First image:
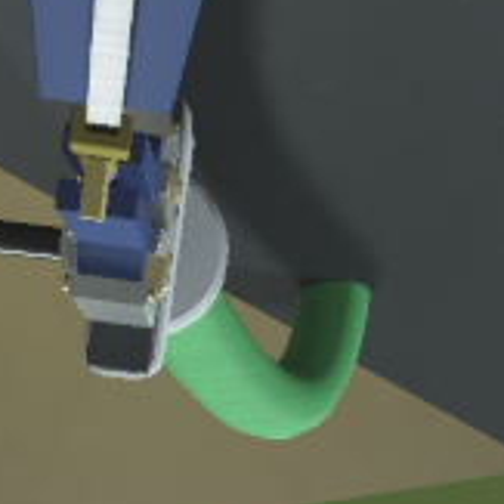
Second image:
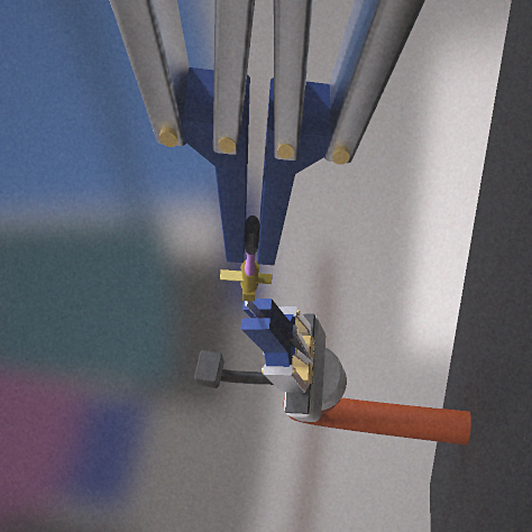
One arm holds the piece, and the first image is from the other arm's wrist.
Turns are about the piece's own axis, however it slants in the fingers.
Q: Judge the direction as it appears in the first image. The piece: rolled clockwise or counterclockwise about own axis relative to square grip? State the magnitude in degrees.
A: 0°
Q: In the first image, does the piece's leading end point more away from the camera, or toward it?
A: Toward
